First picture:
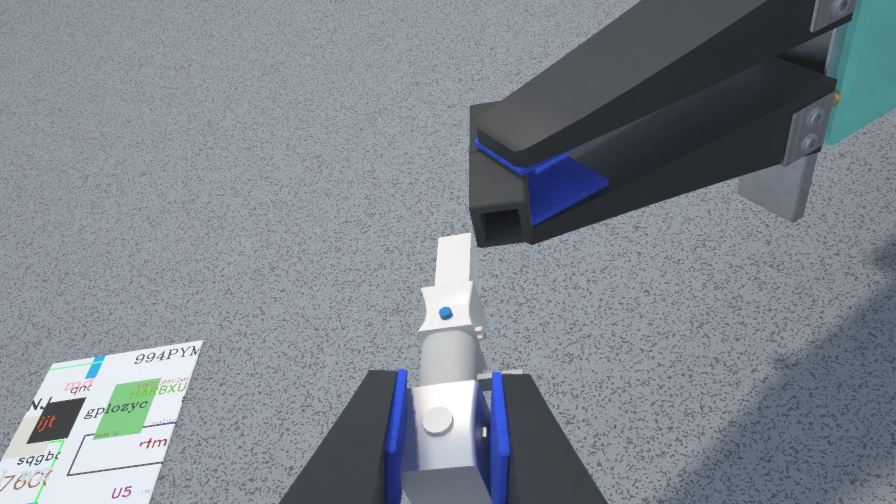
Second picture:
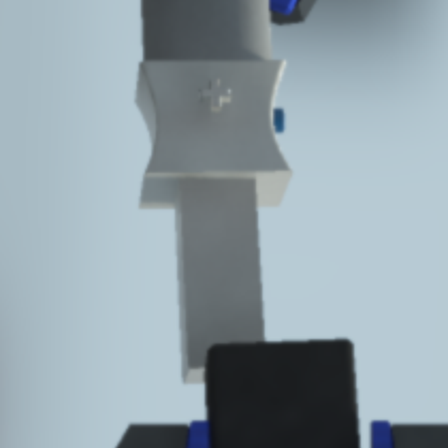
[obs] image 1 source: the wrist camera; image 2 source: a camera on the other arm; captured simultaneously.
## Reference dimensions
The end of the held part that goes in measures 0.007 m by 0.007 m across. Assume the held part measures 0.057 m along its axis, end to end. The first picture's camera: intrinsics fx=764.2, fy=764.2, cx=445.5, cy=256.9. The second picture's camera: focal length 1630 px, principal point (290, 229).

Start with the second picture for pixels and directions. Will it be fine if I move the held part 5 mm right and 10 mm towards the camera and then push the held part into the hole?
No. Turn the held part 3° clockwise, as seen from its rear end. Then make that move, and slide it straight in.
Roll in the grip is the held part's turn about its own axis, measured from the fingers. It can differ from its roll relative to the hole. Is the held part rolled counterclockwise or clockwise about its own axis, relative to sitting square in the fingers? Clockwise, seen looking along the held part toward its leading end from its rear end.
Counterclockwise
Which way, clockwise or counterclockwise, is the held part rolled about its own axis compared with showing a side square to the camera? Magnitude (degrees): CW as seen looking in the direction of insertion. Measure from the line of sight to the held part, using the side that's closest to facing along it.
Counterclockwise, 6°
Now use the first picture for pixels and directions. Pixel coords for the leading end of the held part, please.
(458, 246)
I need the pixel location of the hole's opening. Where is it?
(501, 225)
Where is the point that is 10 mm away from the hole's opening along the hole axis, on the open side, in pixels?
(502, 258)
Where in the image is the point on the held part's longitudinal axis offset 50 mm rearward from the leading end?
(447, 451)
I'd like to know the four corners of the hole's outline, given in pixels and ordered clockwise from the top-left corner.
(479, 213), (518, 208), (523, 237), (485, 241)
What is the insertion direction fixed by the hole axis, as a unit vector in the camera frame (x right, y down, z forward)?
[0.02, -0.69, 0.72]
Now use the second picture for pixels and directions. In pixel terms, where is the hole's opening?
(276, 354)
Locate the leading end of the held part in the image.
(223, 375)
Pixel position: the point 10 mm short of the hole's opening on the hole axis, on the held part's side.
(269, 241)
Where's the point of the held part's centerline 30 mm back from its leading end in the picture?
(207, 68)
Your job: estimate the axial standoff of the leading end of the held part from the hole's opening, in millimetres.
0 mm
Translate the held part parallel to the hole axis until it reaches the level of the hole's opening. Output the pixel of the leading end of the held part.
(223, 378)
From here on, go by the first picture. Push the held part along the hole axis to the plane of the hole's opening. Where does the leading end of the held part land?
(458, 245)
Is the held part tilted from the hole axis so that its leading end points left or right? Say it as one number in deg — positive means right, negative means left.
1
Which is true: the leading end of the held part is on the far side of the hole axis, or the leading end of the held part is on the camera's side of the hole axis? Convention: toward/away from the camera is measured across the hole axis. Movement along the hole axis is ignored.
Far side
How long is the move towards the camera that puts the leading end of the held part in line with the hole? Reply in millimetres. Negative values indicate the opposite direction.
6
